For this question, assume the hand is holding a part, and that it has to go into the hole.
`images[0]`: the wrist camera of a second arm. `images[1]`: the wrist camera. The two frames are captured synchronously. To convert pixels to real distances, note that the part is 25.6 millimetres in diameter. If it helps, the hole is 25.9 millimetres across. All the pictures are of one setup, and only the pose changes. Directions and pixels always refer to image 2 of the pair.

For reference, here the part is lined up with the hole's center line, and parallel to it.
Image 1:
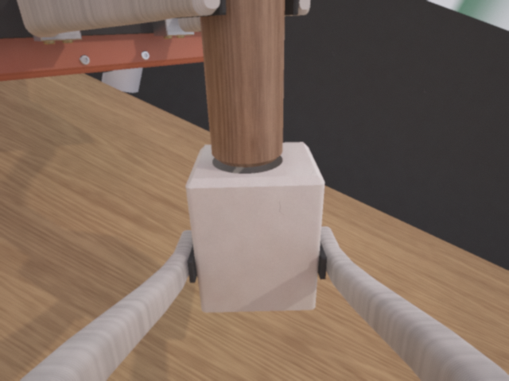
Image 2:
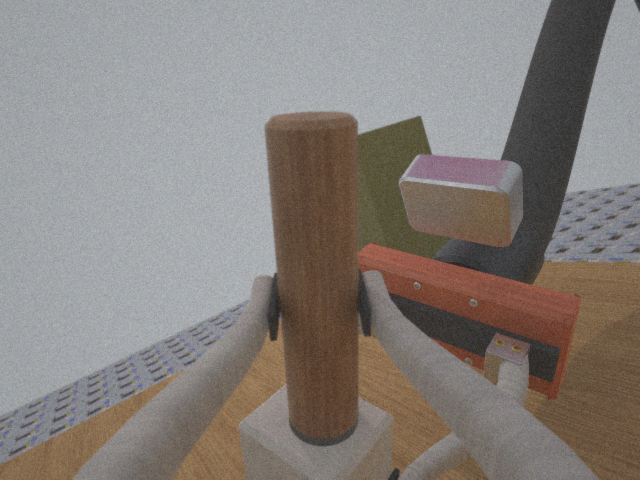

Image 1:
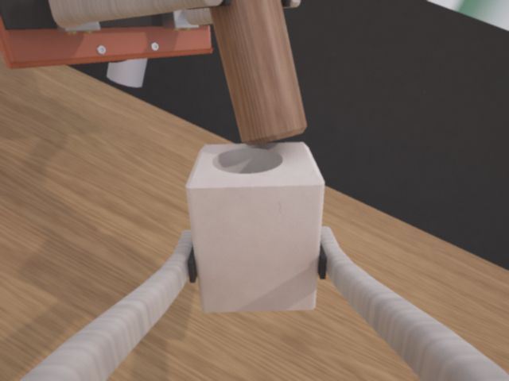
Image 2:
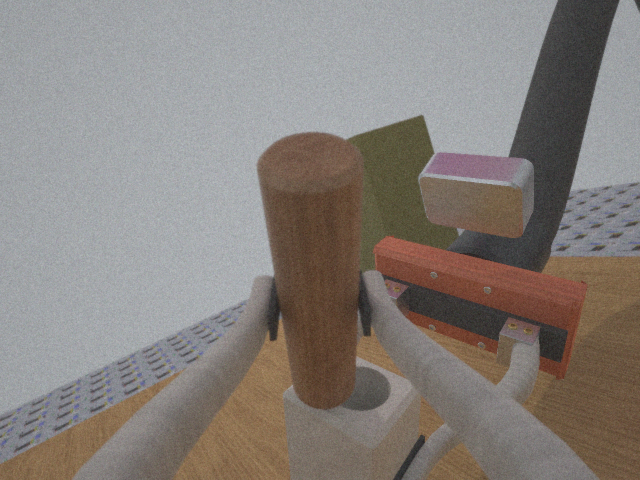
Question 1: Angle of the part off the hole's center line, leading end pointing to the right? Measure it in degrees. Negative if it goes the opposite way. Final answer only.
0
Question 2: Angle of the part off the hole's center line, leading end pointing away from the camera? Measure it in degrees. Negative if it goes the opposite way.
+20
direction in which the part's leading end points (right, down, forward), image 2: [0.04, 0.73, 0.68]

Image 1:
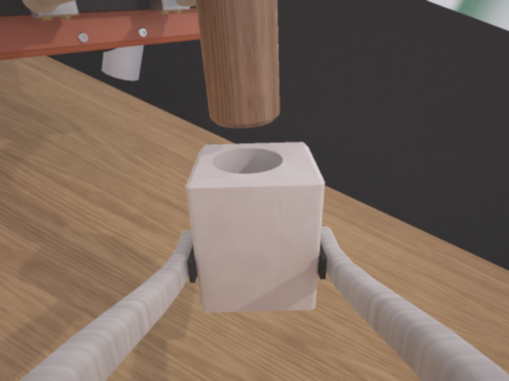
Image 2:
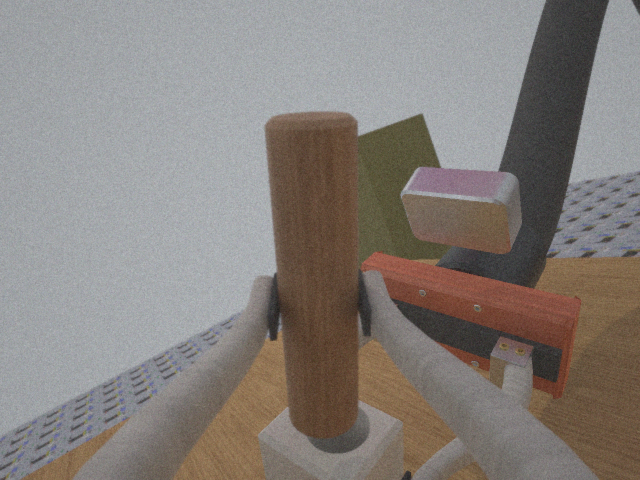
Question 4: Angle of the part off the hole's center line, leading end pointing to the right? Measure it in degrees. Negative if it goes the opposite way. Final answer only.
-3
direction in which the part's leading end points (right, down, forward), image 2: [0.04, 0.92, 0.39]

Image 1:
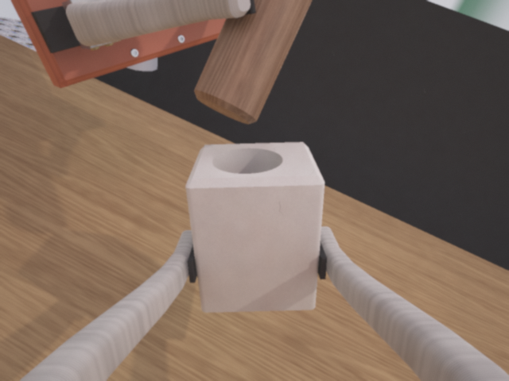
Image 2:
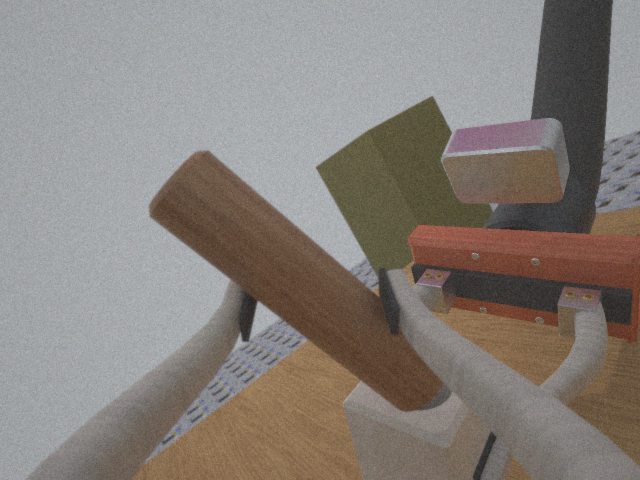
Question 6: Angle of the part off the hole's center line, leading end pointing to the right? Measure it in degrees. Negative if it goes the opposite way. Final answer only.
+34
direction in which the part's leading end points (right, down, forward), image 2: [0.73, 0.63, 0.25]

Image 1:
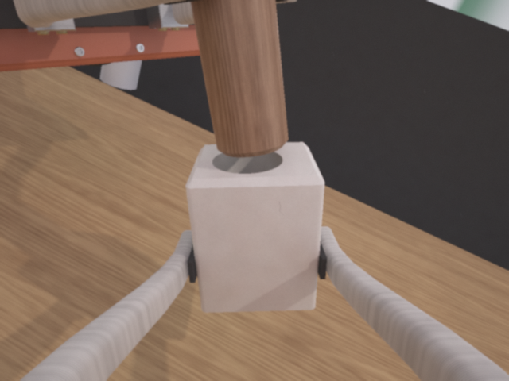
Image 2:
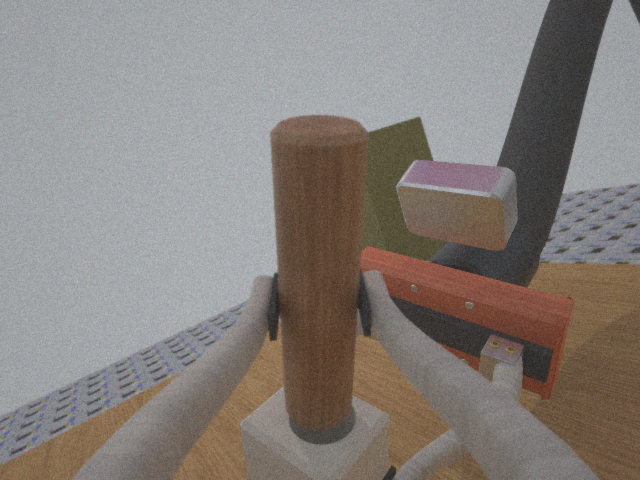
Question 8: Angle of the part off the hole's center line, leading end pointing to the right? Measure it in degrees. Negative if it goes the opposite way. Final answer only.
-2
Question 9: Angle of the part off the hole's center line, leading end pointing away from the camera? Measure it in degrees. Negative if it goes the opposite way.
+7
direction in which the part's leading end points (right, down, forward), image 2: [0.00, 0.87, 0.49]

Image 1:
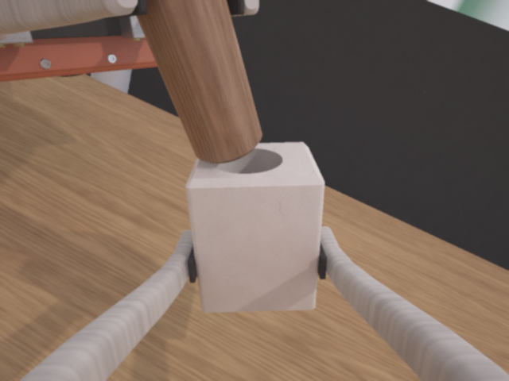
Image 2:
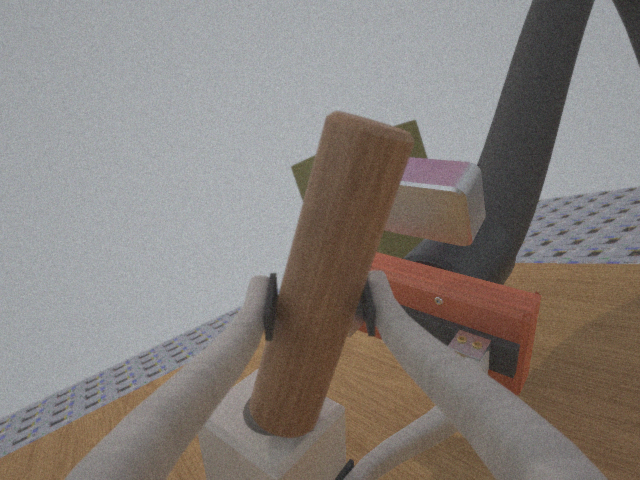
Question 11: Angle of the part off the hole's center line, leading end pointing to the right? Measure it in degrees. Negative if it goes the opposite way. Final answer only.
-17
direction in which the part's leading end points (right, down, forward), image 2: [-0.26, 0.90, 0.35]
